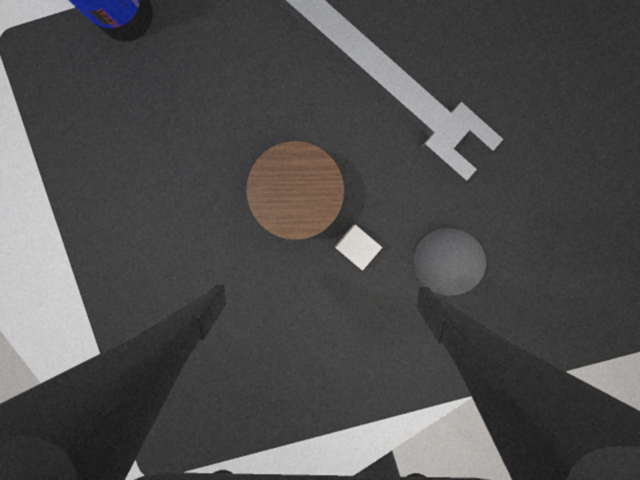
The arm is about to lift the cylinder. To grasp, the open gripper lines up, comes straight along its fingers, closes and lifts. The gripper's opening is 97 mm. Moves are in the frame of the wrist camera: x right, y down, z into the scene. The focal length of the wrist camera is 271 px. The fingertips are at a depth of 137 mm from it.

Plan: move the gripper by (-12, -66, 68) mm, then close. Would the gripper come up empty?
No
